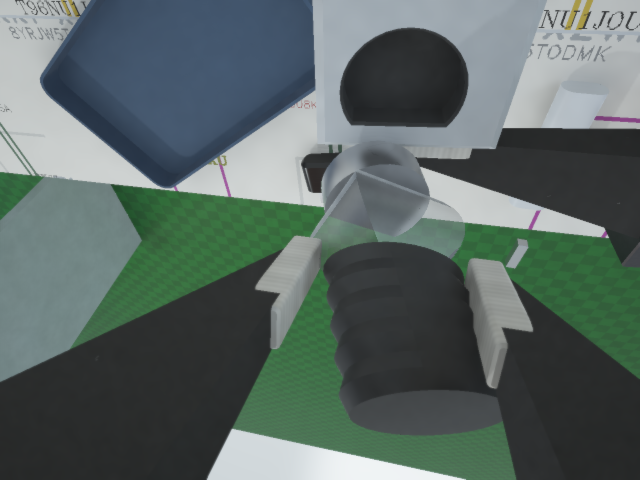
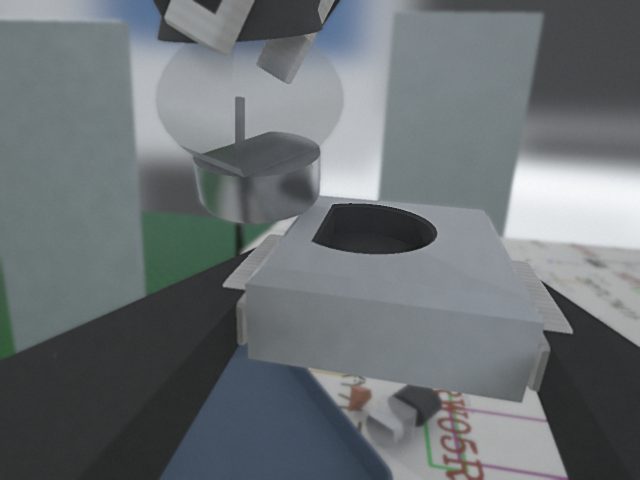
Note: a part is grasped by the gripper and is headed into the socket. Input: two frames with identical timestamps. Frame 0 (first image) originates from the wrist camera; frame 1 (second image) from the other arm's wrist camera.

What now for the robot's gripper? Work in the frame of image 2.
Swing the part's rear end 10° farther from the camera, pivoting on its tip. Roll it 29° counterclockwise, as seen from its rear end. Shift the part 21 mm right and 10 mm closer to the camera. Then push it straight in.
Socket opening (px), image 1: (402, 93)
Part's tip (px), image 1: (369, 180)
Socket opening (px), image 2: (364, 224)
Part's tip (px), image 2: (261, 195)
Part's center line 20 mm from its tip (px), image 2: (253, 100)
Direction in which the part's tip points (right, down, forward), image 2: [0.00, 0.84, 0.54]
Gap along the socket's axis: 2 mm
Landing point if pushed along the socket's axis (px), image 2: (261, 205)
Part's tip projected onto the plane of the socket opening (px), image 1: (369, 175)

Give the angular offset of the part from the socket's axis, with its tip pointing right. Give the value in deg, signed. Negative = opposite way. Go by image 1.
-10

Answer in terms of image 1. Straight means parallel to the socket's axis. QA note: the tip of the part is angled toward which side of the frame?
Left
